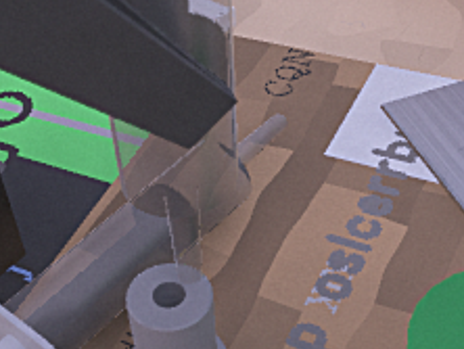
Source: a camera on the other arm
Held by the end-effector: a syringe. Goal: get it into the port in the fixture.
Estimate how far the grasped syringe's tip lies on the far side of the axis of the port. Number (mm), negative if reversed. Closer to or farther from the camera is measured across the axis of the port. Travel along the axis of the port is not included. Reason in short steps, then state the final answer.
Tip at (189, 274), port at (168, 294)
Gap along the axis ≈ 3.4 mm
Pushed straight in, it lands at (191, 287)
Its miss has a component of 4.9 px away from the camera
Scale that way ≈ 4.43 px/mm
Offset = 4.9 / 4.43 = 1.1 mm
=> 1.1
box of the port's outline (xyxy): [152, 281, 185, 308]
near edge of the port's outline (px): (170, 307)
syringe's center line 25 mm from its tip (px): (177, 165)
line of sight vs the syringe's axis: 41°
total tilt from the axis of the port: 1°
